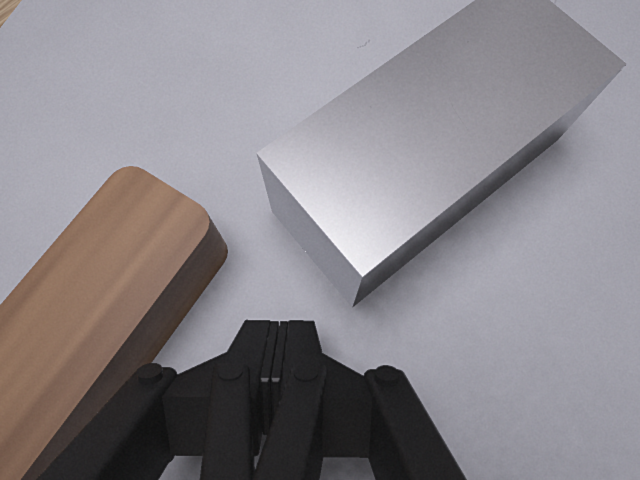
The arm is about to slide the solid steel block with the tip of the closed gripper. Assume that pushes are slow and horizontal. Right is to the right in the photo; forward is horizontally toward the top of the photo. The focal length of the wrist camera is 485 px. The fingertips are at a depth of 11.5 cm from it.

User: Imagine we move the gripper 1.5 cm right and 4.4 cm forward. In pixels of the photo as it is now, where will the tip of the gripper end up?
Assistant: [339, 177]

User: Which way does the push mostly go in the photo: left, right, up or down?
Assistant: up

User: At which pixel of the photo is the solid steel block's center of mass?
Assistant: [431, 145]

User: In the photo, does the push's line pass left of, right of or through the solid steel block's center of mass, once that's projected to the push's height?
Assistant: Left of it

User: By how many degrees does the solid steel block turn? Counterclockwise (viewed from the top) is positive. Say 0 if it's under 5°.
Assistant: -9

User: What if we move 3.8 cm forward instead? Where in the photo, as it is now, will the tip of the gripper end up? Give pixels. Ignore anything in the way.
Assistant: [284, 197]

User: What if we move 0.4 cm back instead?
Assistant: [279, 363]
